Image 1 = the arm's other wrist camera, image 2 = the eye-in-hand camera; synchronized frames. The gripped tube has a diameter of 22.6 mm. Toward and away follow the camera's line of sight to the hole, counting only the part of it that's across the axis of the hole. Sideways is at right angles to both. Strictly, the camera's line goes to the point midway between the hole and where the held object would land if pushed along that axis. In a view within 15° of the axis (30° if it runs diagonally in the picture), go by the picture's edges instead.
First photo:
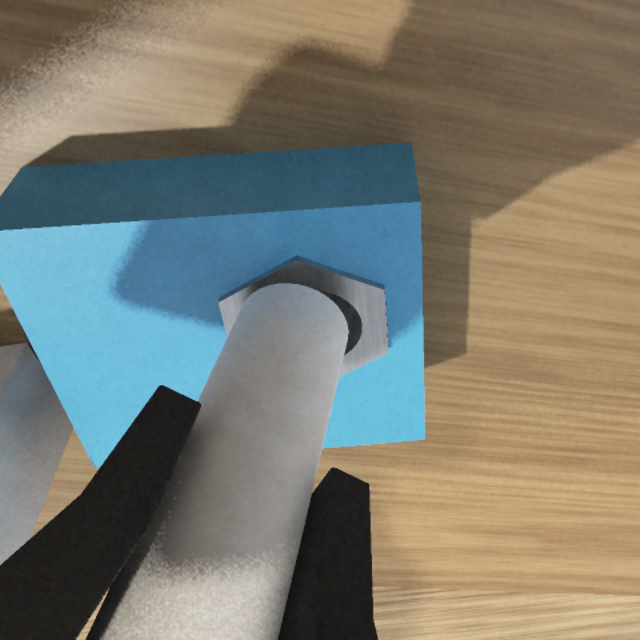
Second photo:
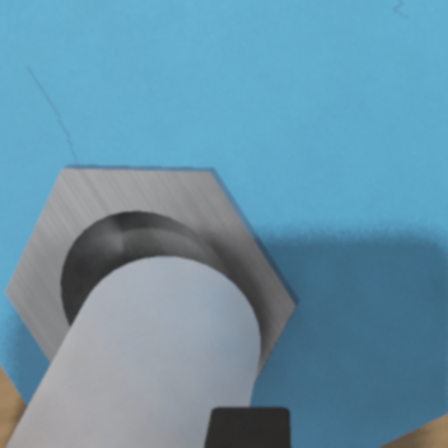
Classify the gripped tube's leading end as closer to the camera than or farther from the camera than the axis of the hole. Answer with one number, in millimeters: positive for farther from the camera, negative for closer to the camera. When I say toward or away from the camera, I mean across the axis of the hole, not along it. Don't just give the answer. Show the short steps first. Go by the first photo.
The first photo: leading end at x=293, y=327, hole at x=307, y=329
The second photo: leading end at x=168, y=342, hole at x=146, y=299
Let g be the gap along the axis, d the offset away from the first photo's camera, and s the offset to the right in the first photo
s ≈ -2.9 mm
In the first photo it looks -0.2 mm out along the axis: 0.74 g + 0.67 d + 0.01 s = -0.2
In the second photo it looks 5.5 mm across the axis (right is positive): -0.89 d - 0.45 s = 5.5
Solving: g = 4.0 mm, d = -4.7 mm
So: -4.7

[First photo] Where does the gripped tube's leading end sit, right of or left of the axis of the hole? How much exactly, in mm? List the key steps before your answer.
Leading end at x=293, y=327, hole at x=307, y=329
Gap along the axis ≈ 4.1 mm
Pushed straight in, it lands at x=294, y=312
Its miss has a component of 13.7 px left
Scale that way ≈ 4.79 px/mm
Offset = 13.7 / 4.79 = 2.9 mm
So: 2.9 mm left

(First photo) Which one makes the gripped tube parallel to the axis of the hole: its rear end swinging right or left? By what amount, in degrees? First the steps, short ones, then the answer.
Leading end at x=293, y=327
50 mm back along its center line: x=206, y=579
If it were straight, that would be at x=269, y=601
The difference has a component of 64.1 px left
At about 7.42 px/mm, that's 64.1 / 7.42 = 8.6 mm
Its rear end leans asin(8.6 / 50) = 10° that way, so its leading end points right
So: 10° right

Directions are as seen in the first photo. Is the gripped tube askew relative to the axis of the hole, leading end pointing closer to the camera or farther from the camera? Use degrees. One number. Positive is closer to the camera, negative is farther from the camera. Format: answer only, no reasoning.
-5
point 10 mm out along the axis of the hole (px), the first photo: x=304, y=367
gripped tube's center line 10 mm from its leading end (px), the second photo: x=151, y=389
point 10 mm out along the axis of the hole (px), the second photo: x=111, y=338
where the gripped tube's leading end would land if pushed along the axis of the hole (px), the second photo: x=180, y=326

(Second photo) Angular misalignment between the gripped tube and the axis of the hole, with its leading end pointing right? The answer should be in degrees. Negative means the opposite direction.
-9

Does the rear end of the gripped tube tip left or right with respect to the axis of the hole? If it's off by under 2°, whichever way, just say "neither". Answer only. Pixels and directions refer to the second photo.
right
